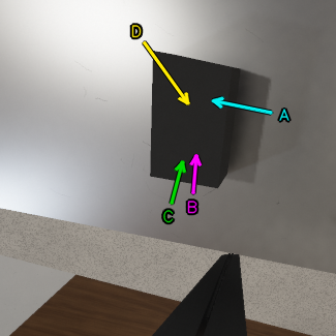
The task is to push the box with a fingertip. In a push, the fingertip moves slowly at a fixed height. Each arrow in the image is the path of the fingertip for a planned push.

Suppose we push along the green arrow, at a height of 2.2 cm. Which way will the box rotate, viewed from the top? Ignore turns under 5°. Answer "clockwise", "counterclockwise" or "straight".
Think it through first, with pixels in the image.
The push goes from (171, 202) to (182, 162).
In the image, it goes mostly up.
The center of mass is at (196, 121). Projected to the push's height, it's at (191, 123).
The push's line passes through the center of mass.
Pushing up, through the center of mass, slides it with almost no turn.
Answer: straight
